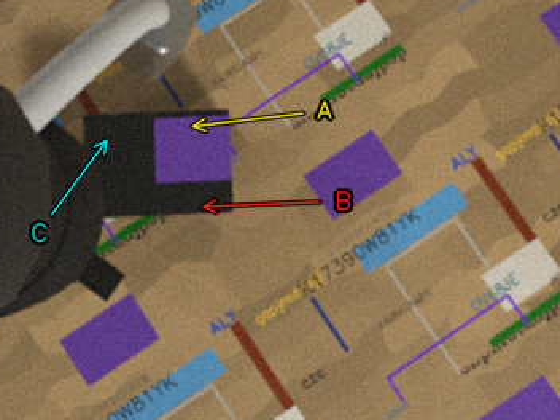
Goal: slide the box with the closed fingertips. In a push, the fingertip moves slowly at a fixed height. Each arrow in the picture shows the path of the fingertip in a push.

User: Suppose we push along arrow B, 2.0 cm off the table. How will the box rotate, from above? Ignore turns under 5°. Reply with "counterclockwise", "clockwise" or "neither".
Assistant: clockwise
